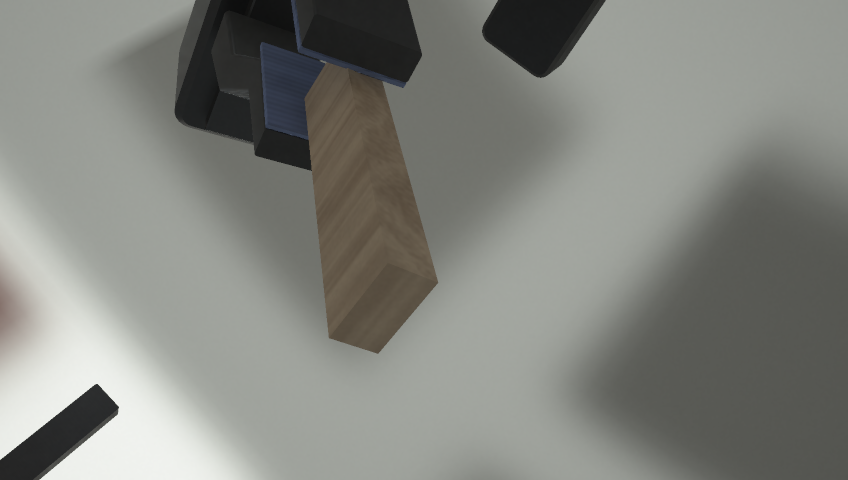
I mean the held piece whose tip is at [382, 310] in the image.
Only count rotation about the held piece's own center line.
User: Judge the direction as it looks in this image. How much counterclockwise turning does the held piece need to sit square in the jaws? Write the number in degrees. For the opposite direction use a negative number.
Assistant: 7.5
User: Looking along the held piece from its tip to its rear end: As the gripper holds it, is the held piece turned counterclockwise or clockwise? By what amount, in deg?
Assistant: Clockwise, 7.5°
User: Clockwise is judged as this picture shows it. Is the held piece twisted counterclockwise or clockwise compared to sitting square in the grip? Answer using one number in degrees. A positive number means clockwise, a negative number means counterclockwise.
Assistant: 7.5
